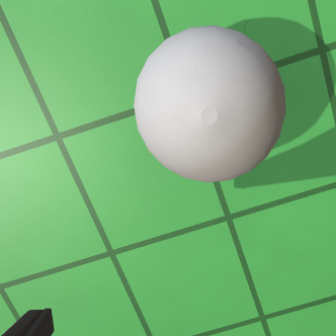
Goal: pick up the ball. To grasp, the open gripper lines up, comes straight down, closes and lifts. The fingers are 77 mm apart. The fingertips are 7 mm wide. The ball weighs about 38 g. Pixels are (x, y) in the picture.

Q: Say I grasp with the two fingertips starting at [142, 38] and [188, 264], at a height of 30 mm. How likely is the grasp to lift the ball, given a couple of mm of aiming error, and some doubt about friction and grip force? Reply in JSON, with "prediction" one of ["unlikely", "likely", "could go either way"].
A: {"prediction": "unlikely"}
